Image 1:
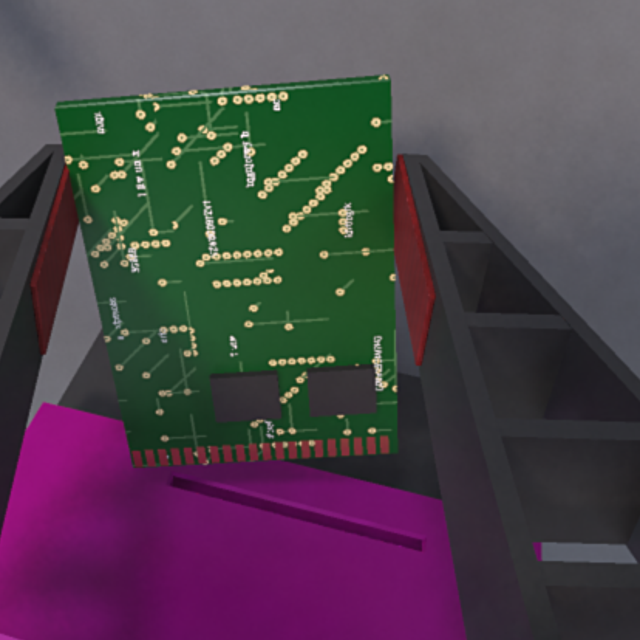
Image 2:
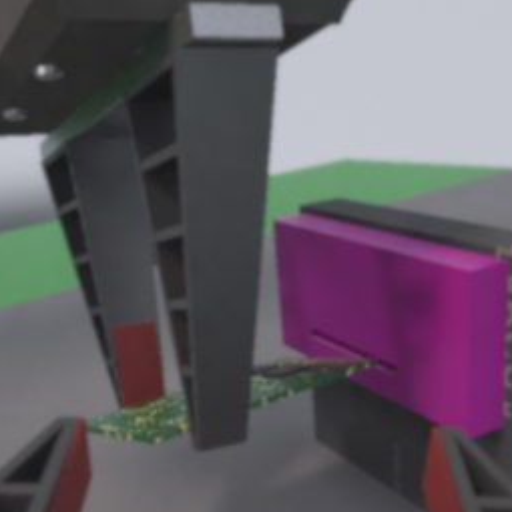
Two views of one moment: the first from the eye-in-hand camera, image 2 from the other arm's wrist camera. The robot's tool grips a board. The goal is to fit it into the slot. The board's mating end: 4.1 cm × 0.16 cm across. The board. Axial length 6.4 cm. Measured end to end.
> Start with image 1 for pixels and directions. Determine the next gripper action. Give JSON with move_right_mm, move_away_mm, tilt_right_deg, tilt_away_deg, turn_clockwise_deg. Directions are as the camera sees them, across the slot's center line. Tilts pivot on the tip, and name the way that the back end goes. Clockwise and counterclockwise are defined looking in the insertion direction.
{"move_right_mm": 5.4, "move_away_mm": 0.4, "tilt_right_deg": 8, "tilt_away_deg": 0, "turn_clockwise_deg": 14}
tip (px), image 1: (264, 457)
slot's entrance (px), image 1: (293, 510)
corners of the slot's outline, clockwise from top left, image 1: (173, 473), (423, 537), (422, 549), (169, 483)
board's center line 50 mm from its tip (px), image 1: (232, 185)
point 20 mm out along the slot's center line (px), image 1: (303, 421)
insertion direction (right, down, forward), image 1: [-0.04, 0.87, 0.48]
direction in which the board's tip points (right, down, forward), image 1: [0.10, 0.88, 0.47]
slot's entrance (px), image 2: (349, 349)
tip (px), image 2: (324, 361)
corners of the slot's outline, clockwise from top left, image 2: (310, 328), (395, 367), (395, 374), (310, 335)
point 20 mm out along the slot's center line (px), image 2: (288, 367)
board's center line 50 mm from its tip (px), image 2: (164, 416)
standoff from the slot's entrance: 12 mm
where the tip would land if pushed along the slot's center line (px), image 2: (360, 351)
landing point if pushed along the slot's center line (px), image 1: (260, 507)
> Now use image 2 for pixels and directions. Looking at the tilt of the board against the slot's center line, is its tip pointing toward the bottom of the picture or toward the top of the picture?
up
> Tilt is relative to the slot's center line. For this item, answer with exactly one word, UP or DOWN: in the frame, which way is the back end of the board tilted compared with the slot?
DOWN
